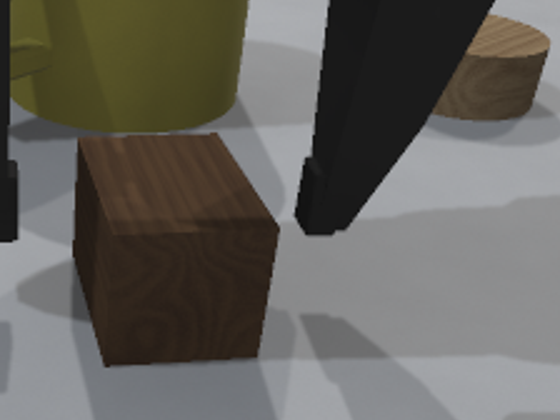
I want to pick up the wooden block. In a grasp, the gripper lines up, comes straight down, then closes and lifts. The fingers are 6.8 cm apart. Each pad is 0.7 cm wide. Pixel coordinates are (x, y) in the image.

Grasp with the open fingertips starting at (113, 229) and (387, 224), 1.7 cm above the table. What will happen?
A finger hits the wooden block on the way in.
